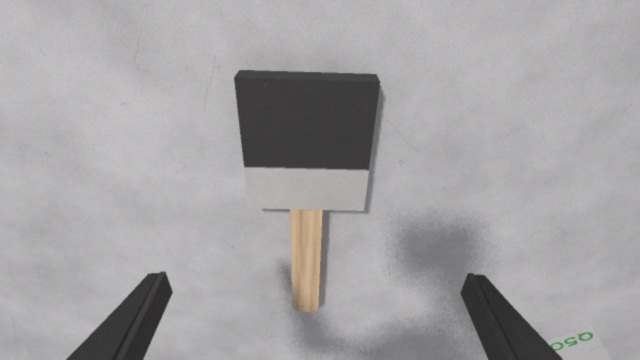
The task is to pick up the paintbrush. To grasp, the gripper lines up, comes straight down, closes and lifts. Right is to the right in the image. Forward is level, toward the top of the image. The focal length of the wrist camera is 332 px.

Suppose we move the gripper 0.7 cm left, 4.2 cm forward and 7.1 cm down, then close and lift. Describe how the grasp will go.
It's held firmly, and lifts cleanly.

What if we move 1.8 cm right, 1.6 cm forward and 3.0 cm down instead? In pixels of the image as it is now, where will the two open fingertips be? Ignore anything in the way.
[232, 193] and [490, 195]

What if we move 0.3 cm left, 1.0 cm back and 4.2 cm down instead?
[202, 224] and [420, 225]

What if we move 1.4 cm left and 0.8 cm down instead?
[140, 263] and [417, 264]

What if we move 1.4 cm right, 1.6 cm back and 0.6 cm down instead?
[220, 296] and [482, 297]
